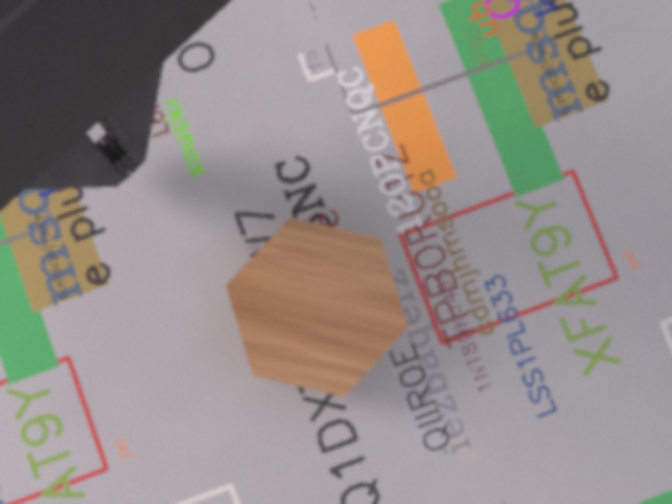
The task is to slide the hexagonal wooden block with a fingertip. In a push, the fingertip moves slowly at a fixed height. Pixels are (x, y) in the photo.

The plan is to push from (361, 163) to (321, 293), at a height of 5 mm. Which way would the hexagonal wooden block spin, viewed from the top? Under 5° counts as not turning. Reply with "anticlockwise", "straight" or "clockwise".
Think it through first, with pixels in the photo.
In the photo, it goes mostly down.
The center of mass is at (316, 308).
The push's line passes through the center of mass.
Pushing down, through the center of mass, slides it with almost no turn.
Answer: straight
